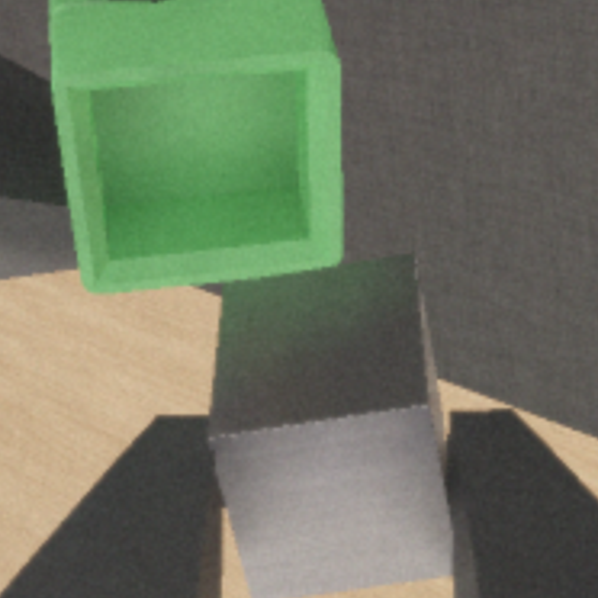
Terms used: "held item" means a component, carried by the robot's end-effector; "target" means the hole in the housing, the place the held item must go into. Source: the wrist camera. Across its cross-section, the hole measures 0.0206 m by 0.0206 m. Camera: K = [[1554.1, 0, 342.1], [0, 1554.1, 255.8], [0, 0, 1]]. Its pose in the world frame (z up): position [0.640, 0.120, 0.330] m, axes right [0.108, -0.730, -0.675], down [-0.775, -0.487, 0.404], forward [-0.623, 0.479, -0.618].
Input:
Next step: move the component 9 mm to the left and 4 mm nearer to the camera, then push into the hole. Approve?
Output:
No. Tilt the component's tail end 7 degrees to the right and 10 degrees further from the camera, pivoting on its leading end. Twist it 9 degrees clockwise, as seen from its tail end. Then make that move, and slide it straight in.
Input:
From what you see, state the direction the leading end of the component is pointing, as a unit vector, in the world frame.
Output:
[-0.14, 0.67, -0.73]
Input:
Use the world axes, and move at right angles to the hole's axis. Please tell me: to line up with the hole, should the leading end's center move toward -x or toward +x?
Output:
+x
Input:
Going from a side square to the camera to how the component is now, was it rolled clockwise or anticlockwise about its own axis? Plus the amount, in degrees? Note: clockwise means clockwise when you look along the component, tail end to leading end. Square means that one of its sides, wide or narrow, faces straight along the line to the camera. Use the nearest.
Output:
Anticlockwise, 10 degrees
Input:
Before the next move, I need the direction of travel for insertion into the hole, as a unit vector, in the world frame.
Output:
[0.00, 0.79, -0.62]
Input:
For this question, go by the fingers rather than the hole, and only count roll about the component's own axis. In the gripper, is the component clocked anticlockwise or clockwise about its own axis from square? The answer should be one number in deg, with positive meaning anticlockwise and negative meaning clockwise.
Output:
10
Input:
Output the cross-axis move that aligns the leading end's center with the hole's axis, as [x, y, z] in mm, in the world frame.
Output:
[2.3, 5.8, 7.5]
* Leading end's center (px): (335, 347)
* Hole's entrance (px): (205, 178)
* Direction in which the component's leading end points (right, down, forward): [-0.01, -0.51, 0.86]
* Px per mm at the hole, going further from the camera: 8.3
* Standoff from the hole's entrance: 22 mm
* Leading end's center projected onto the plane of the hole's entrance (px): (300, 196)
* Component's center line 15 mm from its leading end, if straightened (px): (364, 473)
